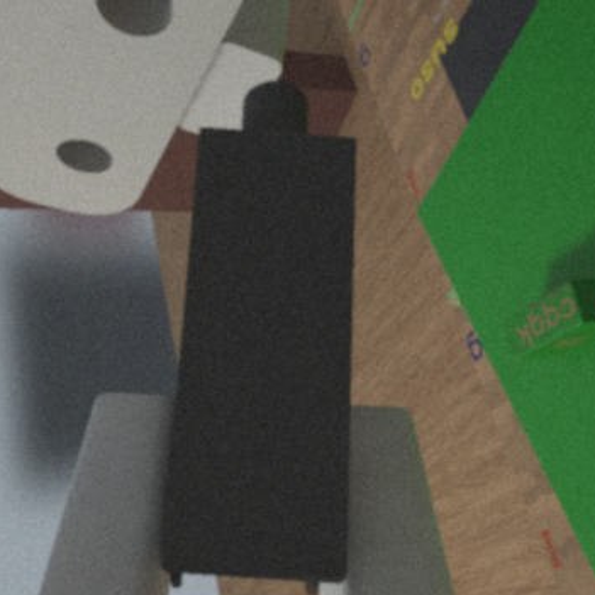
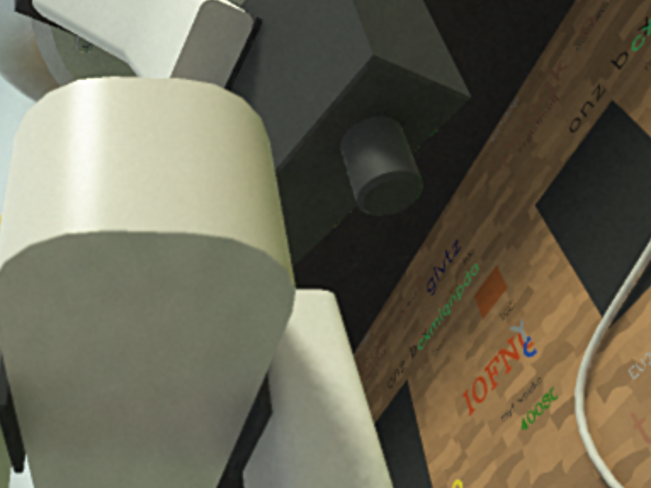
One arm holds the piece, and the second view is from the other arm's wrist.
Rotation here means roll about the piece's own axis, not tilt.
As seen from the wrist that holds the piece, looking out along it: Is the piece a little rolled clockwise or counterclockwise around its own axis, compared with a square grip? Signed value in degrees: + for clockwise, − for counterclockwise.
0
